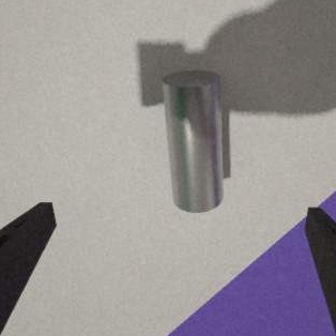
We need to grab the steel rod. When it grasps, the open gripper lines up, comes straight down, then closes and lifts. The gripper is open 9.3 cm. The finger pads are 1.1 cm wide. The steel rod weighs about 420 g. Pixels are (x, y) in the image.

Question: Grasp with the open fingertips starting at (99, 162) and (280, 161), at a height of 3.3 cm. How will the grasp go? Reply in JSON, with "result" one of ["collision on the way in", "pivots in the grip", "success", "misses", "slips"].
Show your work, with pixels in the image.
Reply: Way in: clear.
Between the pads: nothing. They close 0.3 cm short of it.
Answer: {"result": "misses"}
